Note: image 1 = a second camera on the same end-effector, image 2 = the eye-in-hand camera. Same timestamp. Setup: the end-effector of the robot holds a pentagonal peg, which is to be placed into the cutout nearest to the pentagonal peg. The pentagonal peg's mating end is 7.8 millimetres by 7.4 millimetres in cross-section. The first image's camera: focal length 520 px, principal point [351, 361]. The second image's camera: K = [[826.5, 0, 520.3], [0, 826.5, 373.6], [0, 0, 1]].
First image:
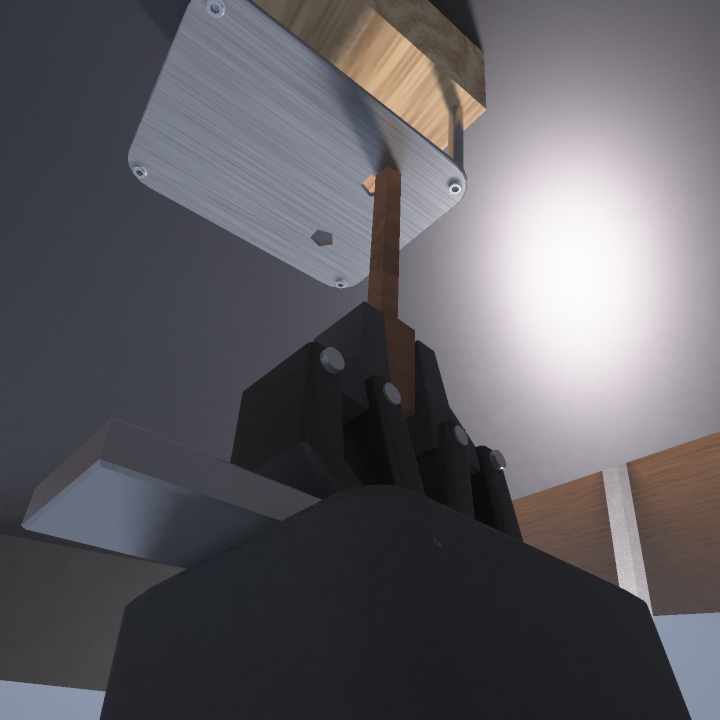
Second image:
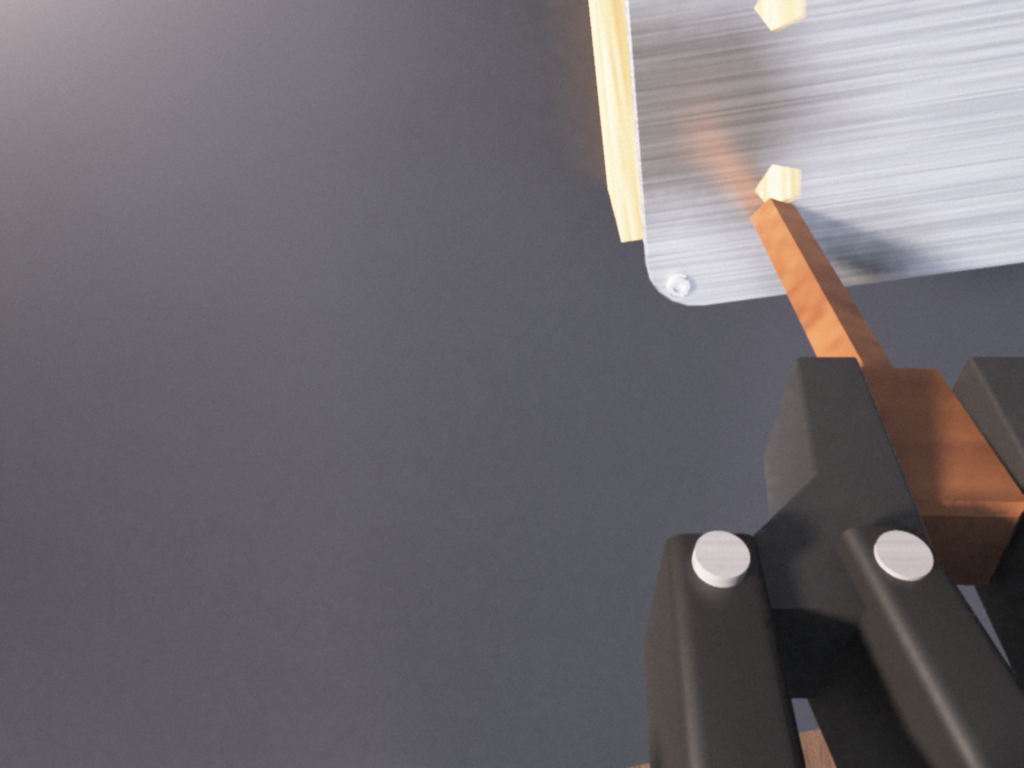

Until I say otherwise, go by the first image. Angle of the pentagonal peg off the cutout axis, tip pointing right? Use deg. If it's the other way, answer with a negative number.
-3

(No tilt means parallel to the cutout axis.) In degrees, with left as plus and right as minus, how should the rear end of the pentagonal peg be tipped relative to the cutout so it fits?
+3°

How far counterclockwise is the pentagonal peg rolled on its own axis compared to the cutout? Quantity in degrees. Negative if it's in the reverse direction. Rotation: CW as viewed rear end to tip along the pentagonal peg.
-9

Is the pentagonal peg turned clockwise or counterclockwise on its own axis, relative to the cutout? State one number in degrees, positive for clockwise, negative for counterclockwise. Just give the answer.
9

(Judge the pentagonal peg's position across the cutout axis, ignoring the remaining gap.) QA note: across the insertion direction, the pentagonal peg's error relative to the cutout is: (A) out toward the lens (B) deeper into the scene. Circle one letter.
A

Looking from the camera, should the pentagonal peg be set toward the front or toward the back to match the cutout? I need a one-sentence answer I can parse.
It should be set toward the back.

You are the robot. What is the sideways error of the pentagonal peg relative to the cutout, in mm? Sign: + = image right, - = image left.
+4 mm
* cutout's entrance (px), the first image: [374, 186]
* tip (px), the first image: [388, 177]
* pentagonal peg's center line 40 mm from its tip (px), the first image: [384, 278]
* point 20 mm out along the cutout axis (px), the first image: [368, 232]
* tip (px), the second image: [773, 218]
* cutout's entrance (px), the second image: [779, 186]
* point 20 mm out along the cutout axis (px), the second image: [814, 232]
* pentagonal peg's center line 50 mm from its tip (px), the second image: [859, 378]
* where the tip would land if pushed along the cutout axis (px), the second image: [773, 217]
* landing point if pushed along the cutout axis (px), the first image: [388, 177]
